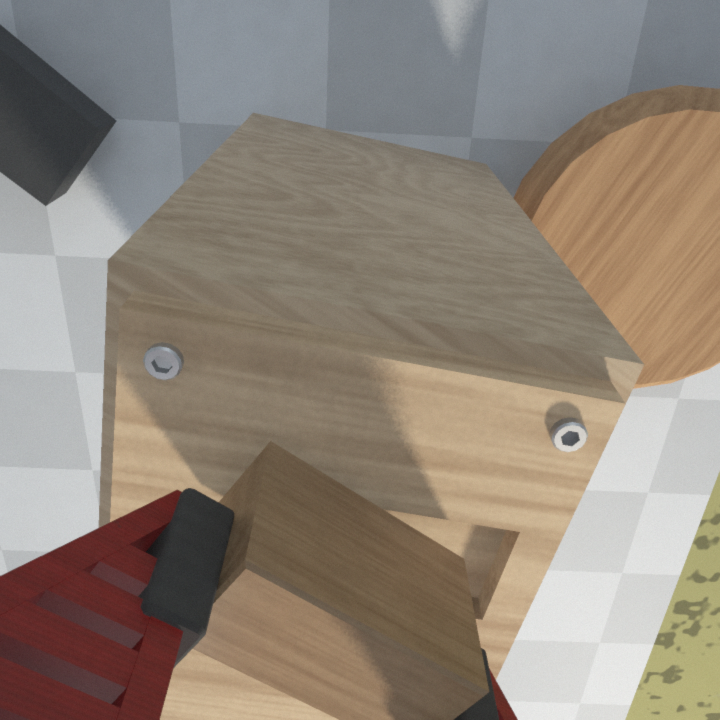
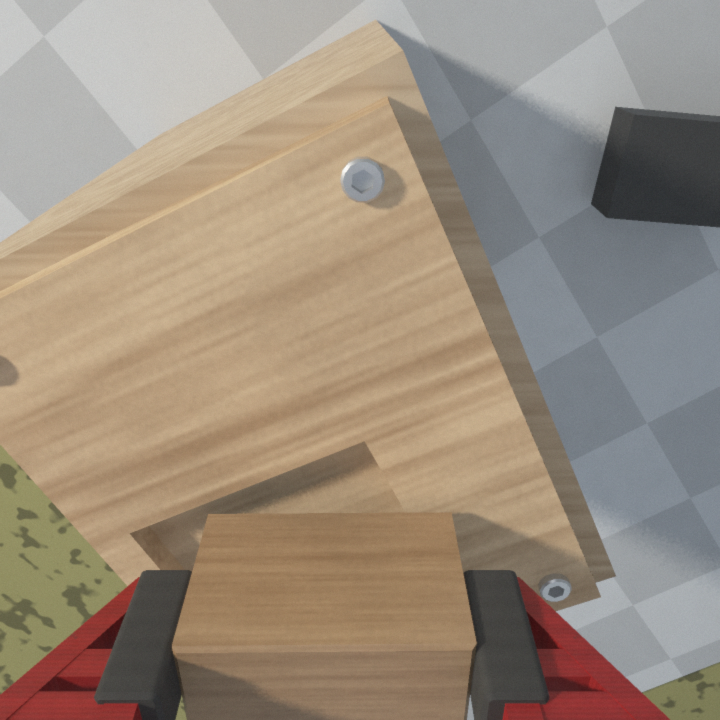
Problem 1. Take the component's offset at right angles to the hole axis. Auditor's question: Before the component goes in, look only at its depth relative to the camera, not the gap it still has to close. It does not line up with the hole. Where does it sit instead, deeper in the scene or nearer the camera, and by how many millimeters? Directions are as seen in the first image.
Nearer the camera, 5.9 mm

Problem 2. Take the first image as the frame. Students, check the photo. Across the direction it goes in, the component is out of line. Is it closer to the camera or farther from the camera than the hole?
Closer

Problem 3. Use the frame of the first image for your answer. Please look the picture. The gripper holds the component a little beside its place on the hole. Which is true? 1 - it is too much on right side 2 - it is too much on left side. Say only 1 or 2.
2

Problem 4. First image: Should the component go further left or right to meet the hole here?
right

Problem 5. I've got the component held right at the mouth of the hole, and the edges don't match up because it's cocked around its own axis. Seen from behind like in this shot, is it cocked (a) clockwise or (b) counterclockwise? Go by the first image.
a

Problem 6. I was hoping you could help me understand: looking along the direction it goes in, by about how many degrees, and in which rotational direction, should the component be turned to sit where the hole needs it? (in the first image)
26° counterclockwise
